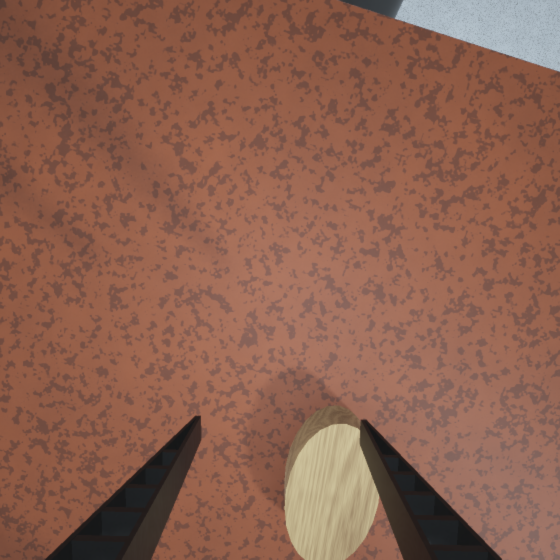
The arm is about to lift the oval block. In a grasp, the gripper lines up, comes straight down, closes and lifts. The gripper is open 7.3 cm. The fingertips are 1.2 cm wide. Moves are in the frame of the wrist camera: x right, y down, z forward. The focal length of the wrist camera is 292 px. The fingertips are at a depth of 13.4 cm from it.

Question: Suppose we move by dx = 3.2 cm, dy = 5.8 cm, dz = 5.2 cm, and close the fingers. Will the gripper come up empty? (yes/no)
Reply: no
